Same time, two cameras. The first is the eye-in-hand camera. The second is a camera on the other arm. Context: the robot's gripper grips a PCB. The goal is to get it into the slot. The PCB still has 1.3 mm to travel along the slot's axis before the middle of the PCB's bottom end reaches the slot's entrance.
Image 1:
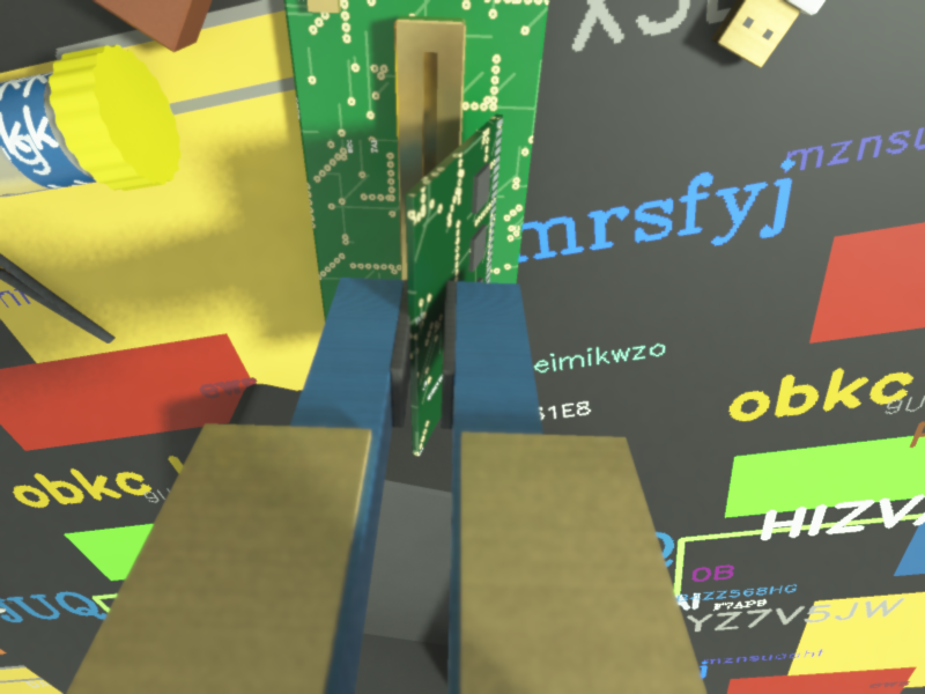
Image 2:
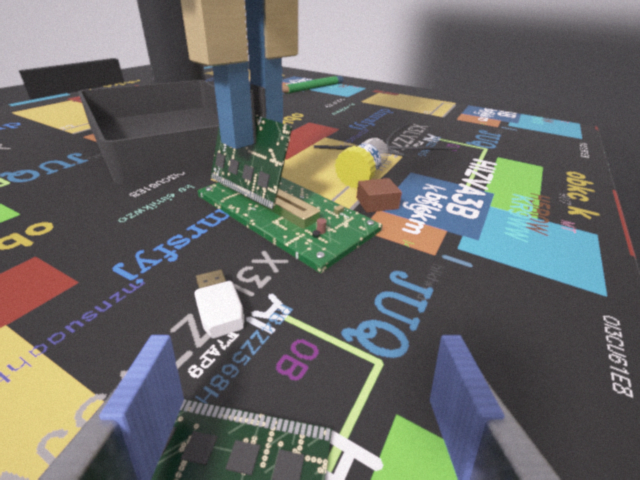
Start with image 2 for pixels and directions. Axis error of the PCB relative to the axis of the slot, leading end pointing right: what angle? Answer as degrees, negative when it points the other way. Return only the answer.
-14.9
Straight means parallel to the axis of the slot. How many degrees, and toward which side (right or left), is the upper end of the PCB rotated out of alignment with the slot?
14.9° to the right
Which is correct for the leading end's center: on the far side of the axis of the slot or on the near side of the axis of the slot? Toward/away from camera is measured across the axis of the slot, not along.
Near side
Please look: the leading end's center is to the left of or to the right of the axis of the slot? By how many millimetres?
Left, 18.5 mm
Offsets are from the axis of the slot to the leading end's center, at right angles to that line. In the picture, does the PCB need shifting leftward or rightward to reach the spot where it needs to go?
It needs shifting rightward.
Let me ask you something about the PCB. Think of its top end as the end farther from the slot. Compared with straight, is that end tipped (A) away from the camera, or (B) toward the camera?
A
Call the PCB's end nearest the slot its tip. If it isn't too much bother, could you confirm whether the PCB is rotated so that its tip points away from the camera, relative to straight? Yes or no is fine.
No
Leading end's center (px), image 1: [490, 241]
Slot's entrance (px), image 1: [428, 197]
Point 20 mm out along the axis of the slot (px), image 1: [424, 234]
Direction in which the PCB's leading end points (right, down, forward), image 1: [0.36, -0.58, 0.73]
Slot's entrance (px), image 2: [270, 192]
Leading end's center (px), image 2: [240, 192]
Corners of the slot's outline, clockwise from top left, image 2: [237, 176], [241, 175], [307, 209], [303, 211]
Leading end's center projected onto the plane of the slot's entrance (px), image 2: [240, 194]
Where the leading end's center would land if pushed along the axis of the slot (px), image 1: [490, 238]
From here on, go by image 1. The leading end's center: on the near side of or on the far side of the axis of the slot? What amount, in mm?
Far side, 10.7 mm
